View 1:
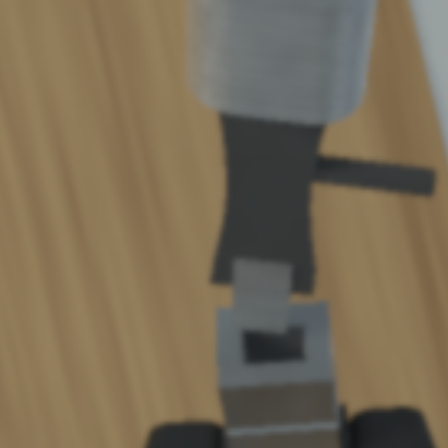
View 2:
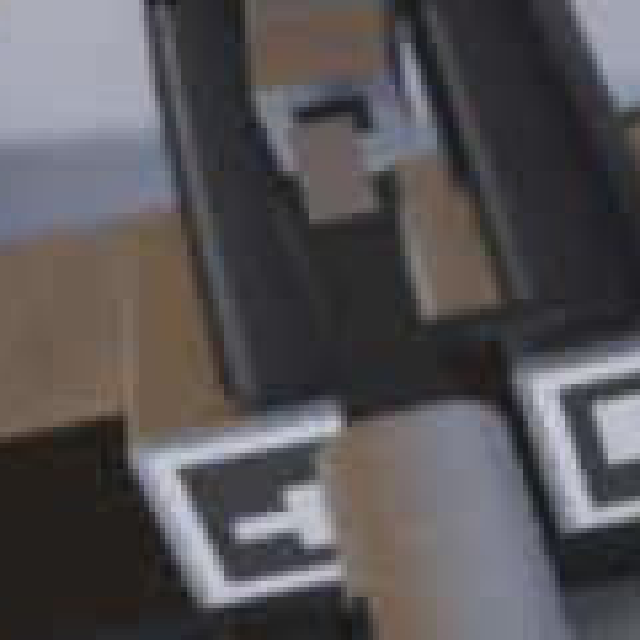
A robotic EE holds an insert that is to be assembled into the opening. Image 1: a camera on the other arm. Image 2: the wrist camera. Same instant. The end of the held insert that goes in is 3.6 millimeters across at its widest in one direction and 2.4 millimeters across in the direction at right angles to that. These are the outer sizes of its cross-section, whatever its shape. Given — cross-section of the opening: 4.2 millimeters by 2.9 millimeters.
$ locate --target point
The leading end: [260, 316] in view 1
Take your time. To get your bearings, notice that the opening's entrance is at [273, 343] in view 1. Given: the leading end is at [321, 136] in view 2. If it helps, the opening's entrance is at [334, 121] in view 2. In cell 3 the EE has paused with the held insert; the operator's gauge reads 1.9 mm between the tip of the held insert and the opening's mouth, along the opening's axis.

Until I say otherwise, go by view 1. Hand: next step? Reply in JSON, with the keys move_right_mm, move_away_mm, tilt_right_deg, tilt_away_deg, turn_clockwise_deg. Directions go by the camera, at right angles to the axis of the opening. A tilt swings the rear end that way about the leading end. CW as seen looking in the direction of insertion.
{"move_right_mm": 0.6, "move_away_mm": -1.0, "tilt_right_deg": -7, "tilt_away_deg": 1, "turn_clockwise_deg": -8}
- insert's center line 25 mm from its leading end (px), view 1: [277, 59]
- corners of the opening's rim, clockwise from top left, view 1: [242, 327], [303, 323], [305, 359], [242, 364]
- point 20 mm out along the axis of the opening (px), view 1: [243, 154]
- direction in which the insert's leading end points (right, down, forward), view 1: [-0.15, 0.52, 0.84]
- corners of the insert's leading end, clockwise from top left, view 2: [285, 126], [351, 114], [356, 145], [291, 158]
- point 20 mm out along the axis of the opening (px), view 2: [362, 392]
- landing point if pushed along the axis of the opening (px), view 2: [318, 111]
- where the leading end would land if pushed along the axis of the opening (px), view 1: [263, 332]
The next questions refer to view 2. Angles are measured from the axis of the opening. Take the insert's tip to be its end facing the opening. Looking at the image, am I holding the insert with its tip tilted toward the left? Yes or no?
Yes
